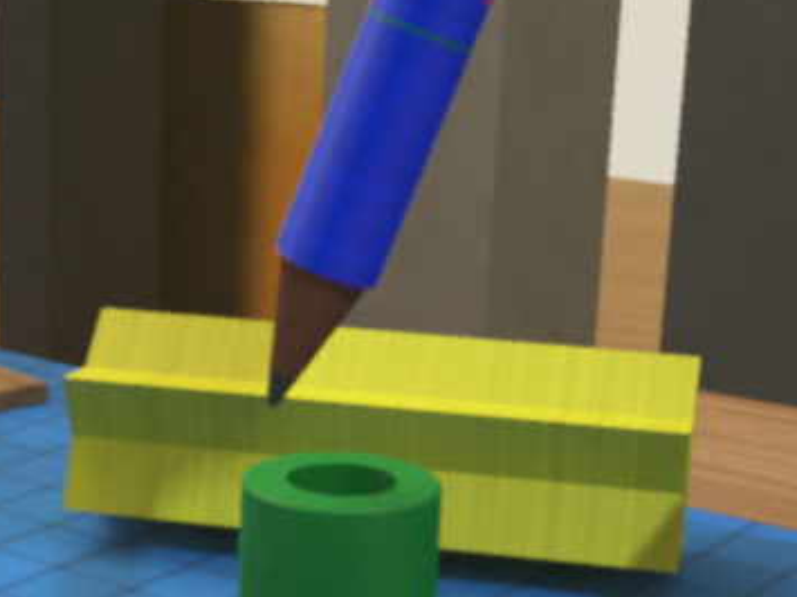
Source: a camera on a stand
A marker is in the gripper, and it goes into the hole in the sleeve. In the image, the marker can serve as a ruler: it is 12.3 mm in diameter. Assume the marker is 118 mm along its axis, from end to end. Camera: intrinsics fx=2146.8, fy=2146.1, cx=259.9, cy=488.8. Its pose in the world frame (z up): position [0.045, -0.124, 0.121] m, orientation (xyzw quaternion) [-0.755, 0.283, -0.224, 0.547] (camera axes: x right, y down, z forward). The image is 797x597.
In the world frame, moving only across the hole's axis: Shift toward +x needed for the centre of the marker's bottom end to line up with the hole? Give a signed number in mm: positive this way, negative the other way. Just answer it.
4.6
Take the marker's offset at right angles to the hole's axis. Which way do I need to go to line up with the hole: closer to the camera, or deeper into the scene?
Closer to the camera.
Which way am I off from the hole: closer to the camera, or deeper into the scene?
Deeper into the scene.
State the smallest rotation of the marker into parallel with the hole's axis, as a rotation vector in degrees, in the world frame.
[-12, -15, 0]
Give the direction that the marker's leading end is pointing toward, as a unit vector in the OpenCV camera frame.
[-0.36, 0.90, 0.25]
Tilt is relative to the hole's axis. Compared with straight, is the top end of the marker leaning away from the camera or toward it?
Away
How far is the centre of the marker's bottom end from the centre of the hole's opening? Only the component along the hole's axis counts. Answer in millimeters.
7.9 mm
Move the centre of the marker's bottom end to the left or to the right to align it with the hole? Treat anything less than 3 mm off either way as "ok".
right
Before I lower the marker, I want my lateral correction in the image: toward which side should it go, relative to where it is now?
The right.
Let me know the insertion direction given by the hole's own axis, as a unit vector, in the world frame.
[0.00, 0.00, -1.00]
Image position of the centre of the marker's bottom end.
[271, 405]
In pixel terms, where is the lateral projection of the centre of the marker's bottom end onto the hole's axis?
[344, 412]
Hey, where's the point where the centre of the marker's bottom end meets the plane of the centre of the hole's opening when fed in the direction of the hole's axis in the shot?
[269, 471]
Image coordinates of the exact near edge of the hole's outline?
[342, 496]
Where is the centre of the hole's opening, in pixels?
[341, 479]
